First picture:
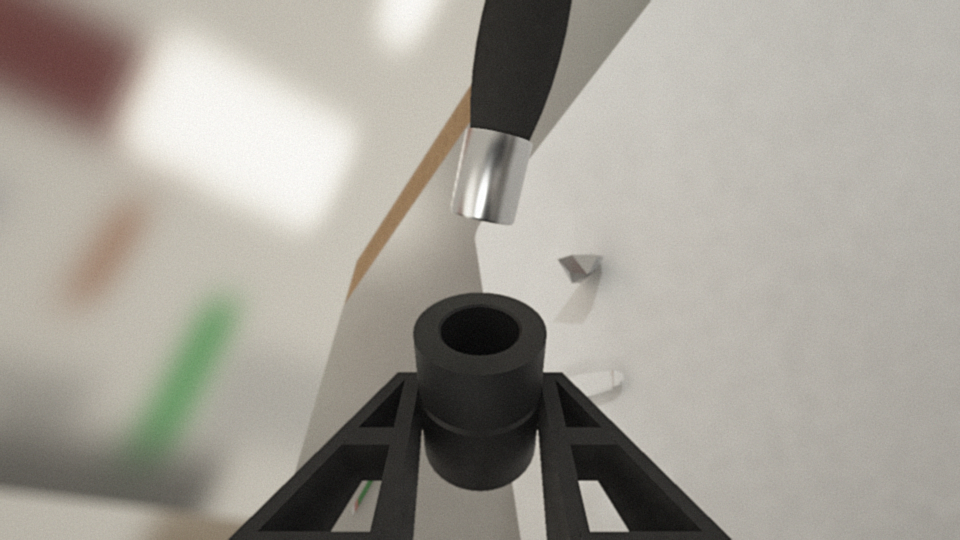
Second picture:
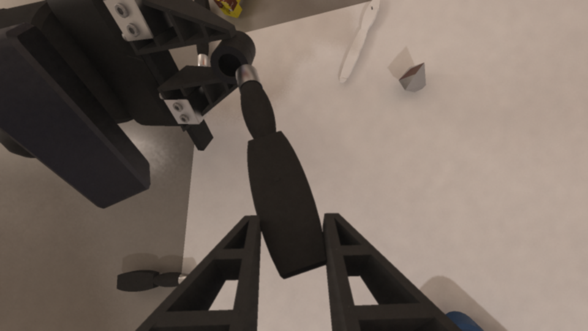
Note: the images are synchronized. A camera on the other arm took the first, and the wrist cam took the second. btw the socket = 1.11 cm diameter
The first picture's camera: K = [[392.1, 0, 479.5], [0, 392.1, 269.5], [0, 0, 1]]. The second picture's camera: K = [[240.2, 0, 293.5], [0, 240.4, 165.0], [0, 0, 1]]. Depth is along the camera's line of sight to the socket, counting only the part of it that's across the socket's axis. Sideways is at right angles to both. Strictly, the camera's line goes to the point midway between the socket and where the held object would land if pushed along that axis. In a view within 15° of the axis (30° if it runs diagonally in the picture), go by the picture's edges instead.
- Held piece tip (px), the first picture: (481, 218)
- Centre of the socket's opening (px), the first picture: (480, 327)
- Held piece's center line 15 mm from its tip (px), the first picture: (504, 113)
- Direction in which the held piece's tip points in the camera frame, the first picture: [-0.21, 0.96, 0.21]
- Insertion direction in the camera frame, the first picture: [0.00, 0.88, 0.48]
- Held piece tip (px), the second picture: (246, 74)
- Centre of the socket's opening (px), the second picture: (229, 66)
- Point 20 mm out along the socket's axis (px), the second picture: (219, 85)
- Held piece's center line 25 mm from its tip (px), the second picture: (257, 111)
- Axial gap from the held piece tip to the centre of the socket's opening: 12.1 mm
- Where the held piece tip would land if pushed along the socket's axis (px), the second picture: (250, 63)
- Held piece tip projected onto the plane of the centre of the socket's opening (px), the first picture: (481, 287)
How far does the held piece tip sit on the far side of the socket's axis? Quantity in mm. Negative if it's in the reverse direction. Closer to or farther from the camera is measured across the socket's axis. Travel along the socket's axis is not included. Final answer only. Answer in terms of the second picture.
-6.9
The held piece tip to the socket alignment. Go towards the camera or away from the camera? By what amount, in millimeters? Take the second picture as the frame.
6.9 mm away
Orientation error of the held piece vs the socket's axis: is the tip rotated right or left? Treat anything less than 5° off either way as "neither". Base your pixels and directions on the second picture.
Left
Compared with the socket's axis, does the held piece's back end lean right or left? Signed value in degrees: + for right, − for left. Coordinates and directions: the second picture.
20.5
